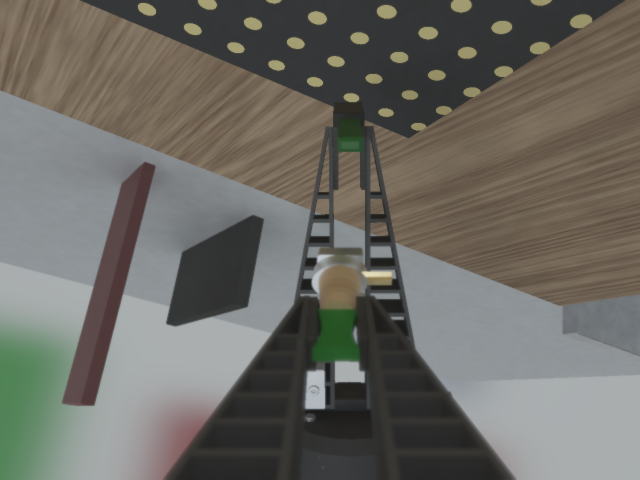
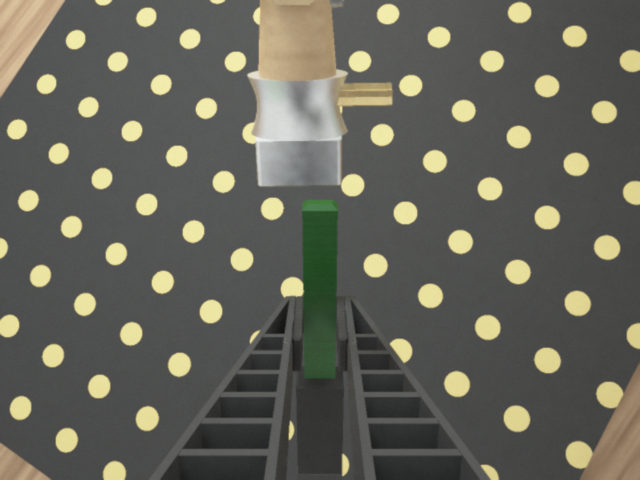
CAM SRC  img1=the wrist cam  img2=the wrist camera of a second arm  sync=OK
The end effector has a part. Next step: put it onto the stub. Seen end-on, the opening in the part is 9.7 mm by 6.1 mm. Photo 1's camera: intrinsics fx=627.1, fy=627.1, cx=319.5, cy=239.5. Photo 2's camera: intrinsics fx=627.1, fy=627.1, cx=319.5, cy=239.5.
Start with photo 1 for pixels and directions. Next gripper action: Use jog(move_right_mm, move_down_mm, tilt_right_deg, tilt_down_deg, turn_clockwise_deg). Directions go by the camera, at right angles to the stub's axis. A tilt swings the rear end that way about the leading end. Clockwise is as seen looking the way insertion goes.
jog(3.0, -36.8, 1, 1, 0)
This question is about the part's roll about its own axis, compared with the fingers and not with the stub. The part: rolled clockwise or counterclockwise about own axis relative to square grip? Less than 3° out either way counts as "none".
none
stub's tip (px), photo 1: (350,145)
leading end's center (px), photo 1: (340,263)
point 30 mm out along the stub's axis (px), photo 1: (351,161)
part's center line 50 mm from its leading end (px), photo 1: (337,325)
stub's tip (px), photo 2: (319,201)
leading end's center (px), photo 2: (300,175)
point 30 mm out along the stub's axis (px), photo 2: (319,82)
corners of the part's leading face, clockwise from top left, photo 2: (262,166), (339,165), (341,186), (257,187)
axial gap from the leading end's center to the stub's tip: 21.2 mm
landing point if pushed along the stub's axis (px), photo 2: (302,274)
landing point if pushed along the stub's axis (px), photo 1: (340,243)
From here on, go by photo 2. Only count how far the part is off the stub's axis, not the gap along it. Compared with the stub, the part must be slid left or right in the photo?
Right
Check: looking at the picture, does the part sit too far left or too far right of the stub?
Too far left
